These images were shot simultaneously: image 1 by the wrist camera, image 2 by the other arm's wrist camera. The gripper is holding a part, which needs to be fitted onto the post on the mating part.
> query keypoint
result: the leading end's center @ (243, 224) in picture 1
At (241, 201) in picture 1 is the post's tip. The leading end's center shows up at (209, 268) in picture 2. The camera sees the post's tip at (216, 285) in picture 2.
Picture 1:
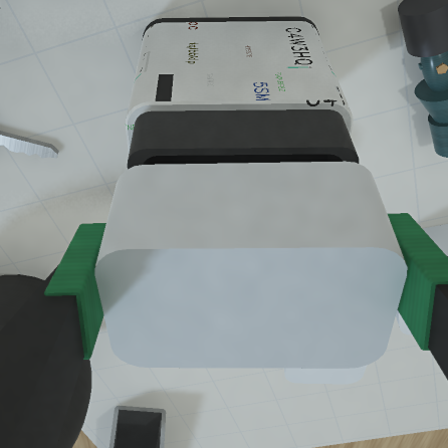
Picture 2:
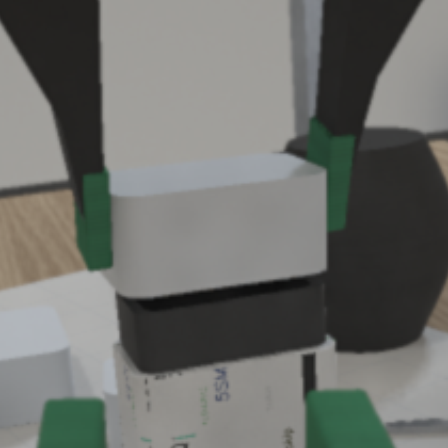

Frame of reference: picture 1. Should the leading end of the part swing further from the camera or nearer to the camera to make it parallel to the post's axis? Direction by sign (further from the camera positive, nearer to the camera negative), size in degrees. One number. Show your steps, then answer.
If it were straight, the part would be seen about 43° from end-on
It's seen about 42° from end-on
Its rear end leans 43 - 42 = 1° nearer to the camera, so its leading end points further from the camera
Final answer: -1
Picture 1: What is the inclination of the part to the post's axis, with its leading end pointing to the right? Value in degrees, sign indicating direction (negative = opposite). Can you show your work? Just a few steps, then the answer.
Leading end at (243, 224)
20 mm back along its center line: (246, 290)
If it were straight, that would be at (249, 290)
The difference has a component of 2.4 px to the left
At about 4.88 px/mm, that's 2.4 / 4.88 = 0.5 mm
Its rear end leans asin(0.5 / 20) = 1° that way, so its leading end points to the right
Final answer: 1
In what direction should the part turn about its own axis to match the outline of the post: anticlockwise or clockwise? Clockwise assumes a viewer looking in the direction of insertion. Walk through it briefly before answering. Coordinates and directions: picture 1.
Across its leading end, its midline runs from (122, 226) to (366, 223)
Matched to the post, that would run from (122, 223) to (366, 226)
So it's rolled about 2° anticlockwise
Final answer: Clockwise
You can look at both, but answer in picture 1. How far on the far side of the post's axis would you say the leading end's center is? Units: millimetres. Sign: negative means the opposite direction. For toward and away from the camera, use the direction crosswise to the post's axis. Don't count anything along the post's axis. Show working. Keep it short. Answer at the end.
Picture 1: leading end at (243, 224), post at (241, 201)
Picture 2: leading end at (209, 268), post at (216, 285)
Let g be the gap along the axis, d the offset away from picture 1's camera, and s the offset to the right in picture 1
s ≈ 0.0 mm
In picture 1 it looks 5.5 mm out along the axis: 0.65 g + 0.76 d = 5.5
In picture 2 it looks 4.8 mm out along the axis: 0.96 g + 0.27 d - 0.11 s = 4.8
Solving: g = 3.9 mm, d = 3.9 mm
Final answer: 3.9
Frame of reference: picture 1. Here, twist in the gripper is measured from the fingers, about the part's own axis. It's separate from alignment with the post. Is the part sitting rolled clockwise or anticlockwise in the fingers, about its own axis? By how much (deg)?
0 degrees
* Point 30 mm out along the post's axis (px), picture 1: (249, 302)
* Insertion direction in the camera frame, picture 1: [0.01, -0.61, 0.79]
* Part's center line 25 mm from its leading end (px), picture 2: (205, 177)
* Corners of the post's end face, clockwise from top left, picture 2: (111, 285), (287, 258), (329, 285), (136, 317)
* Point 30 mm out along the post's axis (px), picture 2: (208, 175)
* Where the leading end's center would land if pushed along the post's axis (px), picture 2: (210, 282)
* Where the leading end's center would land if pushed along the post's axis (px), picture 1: (242, 213)
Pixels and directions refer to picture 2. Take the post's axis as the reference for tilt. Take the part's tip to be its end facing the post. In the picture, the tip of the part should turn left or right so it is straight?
right
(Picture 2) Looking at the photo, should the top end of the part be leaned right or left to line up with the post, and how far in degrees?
Left, 2°
